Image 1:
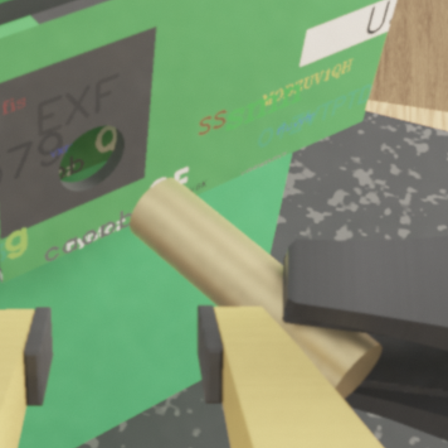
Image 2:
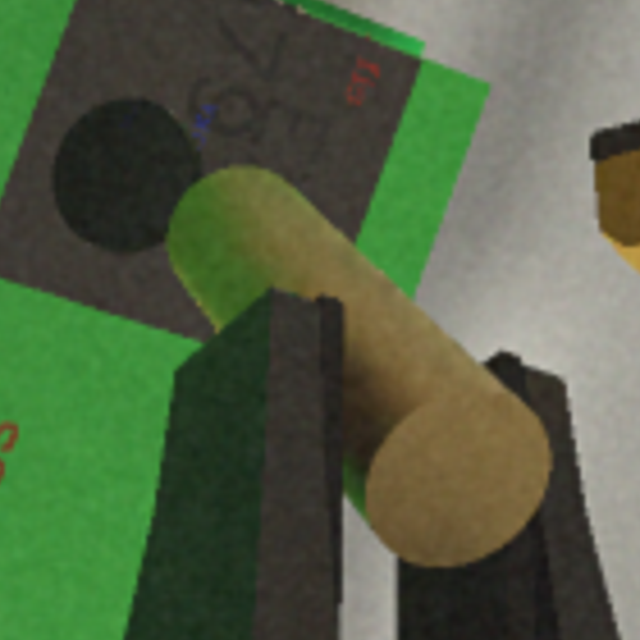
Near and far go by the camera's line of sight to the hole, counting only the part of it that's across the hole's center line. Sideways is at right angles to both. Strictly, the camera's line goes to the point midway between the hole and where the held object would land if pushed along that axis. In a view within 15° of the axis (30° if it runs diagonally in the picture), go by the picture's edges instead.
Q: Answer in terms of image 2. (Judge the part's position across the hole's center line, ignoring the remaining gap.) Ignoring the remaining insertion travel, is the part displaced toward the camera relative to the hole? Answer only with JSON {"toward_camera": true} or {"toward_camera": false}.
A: {"toward_camera": false}
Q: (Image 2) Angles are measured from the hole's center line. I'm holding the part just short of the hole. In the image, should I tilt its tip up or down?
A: Down
